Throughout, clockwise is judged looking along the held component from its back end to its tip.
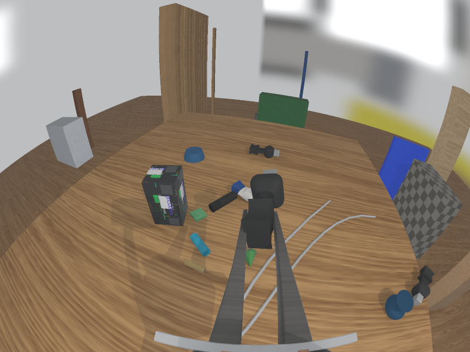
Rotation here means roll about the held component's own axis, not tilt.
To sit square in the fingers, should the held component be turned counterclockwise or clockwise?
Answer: clockwise
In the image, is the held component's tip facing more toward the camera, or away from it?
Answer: away
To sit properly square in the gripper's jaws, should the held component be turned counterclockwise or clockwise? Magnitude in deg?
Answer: 15 degrees clockwise
